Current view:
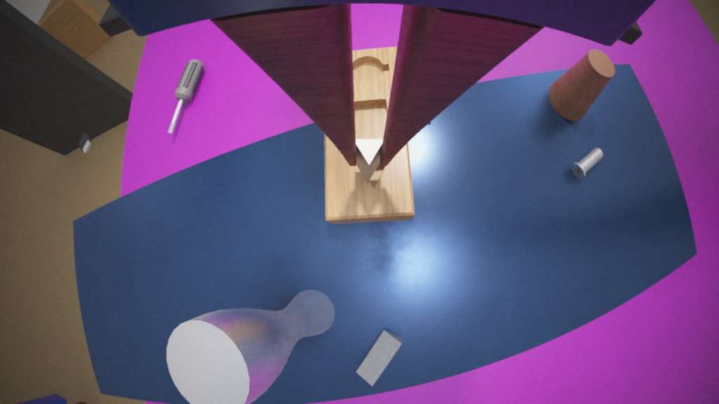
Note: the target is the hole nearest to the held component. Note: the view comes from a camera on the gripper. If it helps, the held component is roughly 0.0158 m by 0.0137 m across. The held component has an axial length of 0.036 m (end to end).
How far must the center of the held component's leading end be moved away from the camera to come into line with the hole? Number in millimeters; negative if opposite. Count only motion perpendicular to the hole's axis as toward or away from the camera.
1
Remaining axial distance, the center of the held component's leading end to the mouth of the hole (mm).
8 mm
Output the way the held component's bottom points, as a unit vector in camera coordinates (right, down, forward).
[0.00, 0.19, 0.98]
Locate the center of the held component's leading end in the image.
(367, 169)
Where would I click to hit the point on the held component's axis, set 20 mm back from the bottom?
(368, 158)
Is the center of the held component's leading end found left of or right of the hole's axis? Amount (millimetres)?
3 mm left
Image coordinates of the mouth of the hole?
(372, 170)
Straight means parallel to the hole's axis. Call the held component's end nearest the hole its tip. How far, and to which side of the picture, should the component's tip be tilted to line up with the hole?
7° to the right
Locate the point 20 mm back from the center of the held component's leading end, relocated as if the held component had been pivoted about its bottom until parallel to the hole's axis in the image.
(364, 158)
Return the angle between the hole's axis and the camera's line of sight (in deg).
18
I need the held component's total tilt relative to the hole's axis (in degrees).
7
